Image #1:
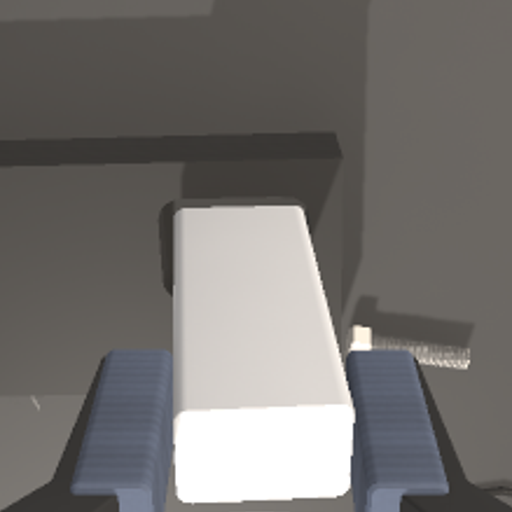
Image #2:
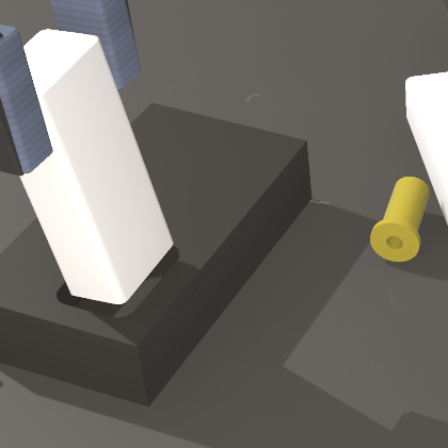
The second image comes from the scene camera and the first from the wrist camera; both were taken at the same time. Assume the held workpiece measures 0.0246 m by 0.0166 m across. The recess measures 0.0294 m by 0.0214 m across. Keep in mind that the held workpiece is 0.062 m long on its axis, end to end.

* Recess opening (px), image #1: (234, 249)
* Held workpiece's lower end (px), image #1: (239, 245)
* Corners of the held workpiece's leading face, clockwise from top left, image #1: (173, 208), (304, 204), (301, 280), (177, 284)
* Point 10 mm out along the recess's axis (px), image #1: (233, 268)
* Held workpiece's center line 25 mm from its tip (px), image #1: (247, 313)
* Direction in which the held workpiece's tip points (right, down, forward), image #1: [-0.07, -0.54, 0.84]
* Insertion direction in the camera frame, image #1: [0.00, -0.43, 0.90]
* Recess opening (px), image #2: (119, 273)
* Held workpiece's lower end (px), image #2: (122, 267)
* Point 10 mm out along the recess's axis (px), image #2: (113, 243)
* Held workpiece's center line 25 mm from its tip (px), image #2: (91, 190)
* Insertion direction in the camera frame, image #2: [-0.03, 0.77, 0.64]
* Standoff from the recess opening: 3.7 mm
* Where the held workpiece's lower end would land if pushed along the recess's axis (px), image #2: (125, 278)
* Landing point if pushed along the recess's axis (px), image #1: (239, 238)

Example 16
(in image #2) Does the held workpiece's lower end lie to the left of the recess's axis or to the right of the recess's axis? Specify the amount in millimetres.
1.1 mm right

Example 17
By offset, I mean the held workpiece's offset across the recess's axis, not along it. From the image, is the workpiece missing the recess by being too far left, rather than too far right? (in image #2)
No

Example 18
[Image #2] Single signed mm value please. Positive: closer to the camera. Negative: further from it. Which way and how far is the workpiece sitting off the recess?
2.2

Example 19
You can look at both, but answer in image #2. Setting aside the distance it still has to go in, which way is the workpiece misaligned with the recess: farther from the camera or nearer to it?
Nearer

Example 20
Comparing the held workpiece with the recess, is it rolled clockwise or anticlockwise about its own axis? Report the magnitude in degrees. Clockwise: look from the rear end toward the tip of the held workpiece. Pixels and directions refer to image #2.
1° clockwise

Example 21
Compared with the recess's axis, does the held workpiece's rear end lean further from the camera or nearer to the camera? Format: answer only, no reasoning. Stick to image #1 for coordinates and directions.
Further

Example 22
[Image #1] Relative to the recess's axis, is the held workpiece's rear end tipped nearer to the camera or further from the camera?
Further
